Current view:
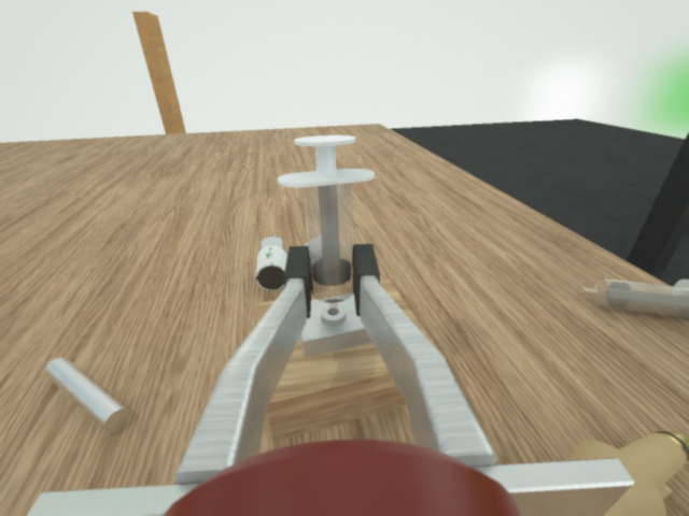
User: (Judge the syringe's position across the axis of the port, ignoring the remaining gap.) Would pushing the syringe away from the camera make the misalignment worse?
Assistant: No
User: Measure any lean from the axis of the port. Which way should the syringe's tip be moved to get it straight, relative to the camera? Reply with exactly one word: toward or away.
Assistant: away
